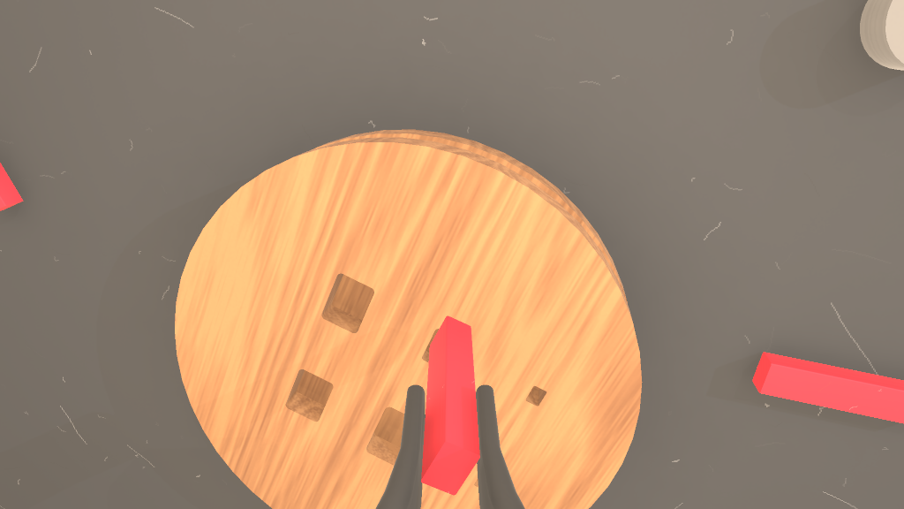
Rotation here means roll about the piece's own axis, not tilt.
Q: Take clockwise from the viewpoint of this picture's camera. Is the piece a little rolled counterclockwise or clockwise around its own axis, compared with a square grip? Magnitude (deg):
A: 27 degrees clockwise

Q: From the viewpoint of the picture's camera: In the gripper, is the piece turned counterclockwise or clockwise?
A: clockwise

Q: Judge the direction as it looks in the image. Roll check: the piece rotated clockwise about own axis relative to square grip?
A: yes
